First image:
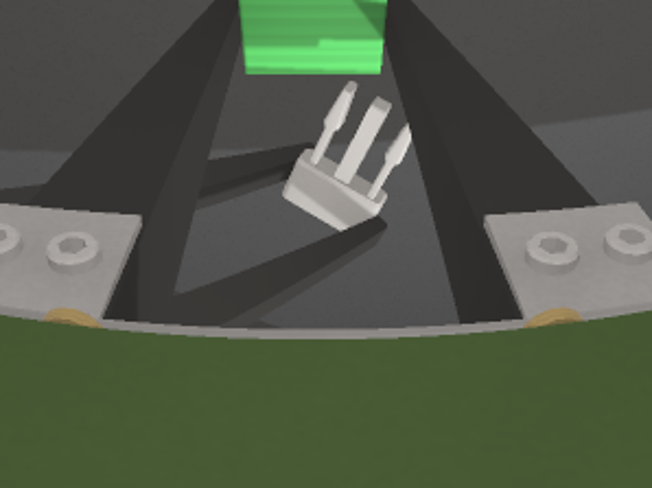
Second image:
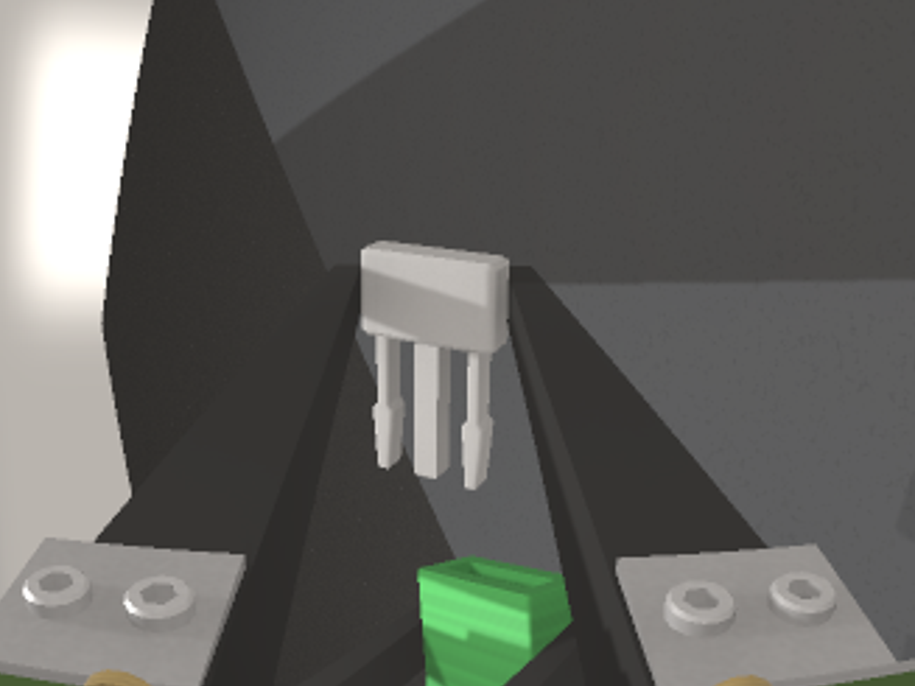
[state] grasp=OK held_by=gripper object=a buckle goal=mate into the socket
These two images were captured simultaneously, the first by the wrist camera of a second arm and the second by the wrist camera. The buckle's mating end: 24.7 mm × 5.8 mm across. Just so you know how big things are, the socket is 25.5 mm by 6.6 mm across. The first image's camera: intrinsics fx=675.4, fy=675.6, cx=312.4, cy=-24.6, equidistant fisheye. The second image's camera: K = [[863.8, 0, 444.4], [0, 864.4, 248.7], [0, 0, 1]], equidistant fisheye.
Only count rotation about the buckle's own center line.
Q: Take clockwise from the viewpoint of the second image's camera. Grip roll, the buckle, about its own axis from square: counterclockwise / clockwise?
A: Clockwise

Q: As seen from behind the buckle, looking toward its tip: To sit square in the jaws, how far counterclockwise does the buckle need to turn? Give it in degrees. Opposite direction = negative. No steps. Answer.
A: 26

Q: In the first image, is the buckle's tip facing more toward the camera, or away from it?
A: Toward
